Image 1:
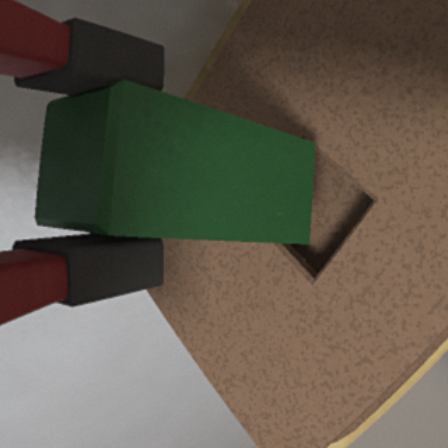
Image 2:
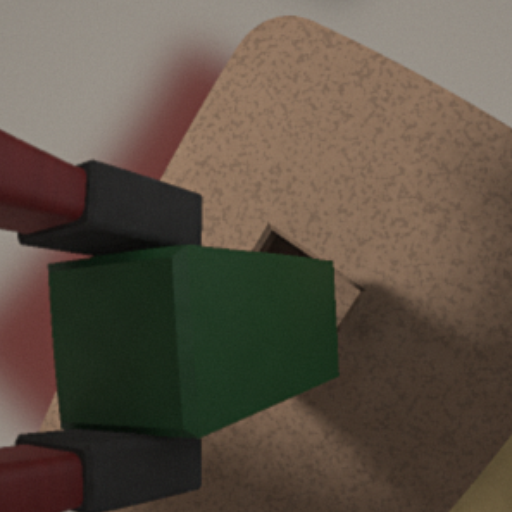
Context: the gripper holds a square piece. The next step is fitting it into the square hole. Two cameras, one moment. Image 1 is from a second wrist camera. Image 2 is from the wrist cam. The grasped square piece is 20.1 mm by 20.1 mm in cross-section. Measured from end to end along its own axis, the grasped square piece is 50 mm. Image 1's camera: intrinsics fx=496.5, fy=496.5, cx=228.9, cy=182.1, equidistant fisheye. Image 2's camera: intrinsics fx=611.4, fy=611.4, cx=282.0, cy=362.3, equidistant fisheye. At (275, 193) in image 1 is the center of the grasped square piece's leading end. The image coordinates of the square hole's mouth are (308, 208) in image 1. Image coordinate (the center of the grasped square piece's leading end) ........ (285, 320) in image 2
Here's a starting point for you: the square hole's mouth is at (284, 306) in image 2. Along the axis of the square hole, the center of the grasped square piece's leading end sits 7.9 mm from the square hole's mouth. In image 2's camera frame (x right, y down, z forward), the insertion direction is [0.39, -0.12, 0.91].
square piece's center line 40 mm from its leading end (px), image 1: (122, 167)
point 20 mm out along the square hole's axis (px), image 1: (252, 200)
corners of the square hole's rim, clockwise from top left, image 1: (303, 140), (372, 199), (311, 279), (253, 216)
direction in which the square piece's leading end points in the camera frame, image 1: [0.65, 0.12, 0.75]
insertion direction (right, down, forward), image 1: [0.65, 0.12, 0.75]
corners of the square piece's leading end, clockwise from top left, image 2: (239, 274), (329, 268), (334, 368), (244, 369)
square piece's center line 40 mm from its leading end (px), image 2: (159, 338)
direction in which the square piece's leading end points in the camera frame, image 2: [0.39, -0.12, 0.91]
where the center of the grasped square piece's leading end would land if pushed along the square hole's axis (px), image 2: (301, 318)
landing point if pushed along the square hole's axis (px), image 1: (295, 197)
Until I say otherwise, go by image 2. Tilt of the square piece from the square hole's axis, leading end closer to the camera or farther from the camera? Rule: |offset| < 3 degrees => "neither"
neither
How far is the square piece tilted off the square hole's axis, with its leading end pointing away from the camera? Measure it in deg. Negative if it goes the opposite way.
0
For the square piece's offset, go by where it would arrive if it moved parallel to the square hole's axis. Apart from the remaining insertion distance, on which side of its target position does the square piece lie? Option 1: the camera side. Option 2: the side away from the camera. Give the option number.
1
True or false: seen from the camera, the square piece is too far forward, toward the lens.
True
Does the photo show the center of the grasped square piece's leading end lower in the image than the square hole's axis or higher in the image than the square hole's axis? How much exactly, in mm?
lower, 3 mm
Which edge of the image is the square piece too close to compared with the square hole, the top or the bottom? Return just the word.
bottom
